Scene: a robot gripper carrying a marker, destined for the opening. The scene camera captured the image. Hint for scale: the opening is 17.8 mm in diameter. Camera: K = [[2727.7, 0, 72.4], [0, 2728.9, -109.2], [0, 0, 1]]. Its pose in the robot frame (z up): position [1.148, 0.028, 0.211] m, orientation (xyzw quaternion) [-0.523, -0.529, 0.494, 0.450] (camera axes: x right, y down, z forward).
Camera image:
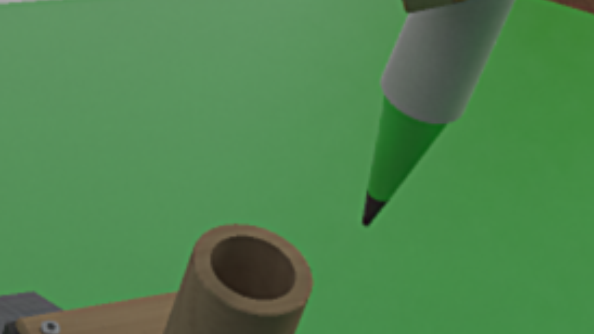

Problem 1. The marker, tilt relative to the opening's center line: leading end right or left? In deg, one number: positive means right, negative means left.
-2
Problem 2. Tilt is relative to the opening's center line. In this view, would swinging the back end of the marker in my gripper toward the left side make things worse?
No
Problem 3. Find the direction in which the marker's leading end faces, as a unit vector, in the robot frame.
[-0.45, -0.32, -0.83]
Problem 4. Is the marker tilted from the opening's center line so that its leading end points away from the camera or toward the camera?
Toward
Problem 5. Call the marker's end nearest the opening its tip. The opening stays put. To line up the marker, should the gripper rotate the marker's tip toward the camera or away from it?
Rotate the tip 3° away from the camera.
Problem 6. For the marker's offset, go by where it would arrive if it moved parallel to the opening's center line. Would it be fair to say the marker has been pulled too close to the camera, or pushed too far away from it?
pushed
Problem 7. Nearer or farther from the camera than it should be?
farther
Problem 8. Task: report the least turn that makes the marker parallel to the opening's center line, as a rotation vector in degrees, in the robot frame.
[2, 2, -2]
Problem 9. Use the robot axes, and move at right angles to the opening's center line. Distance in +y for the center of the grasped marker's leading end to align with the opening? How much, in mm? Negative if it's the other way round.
-19.5
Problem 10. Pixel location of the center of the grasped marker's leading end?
(365,223)
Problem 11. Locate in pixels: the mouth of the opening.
(253,267)
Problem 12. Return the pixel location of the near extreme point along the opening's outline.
(241,295)
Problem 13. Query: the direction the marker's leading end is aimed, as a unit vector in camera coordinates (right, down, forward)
[-0.26, 0.79, 0.55]
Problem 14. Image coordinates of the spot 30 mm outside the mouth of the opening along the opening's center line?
(293,159)
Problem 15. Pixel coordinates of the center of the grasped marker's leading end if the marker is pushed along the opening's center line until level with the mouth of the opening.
(349,264)
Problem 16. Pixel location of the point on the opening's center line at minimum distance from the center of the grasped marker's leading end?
(268,226)
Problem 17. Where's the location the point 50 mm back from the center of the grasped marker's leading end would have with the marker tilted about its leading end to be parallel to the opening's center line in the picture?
(440,37)
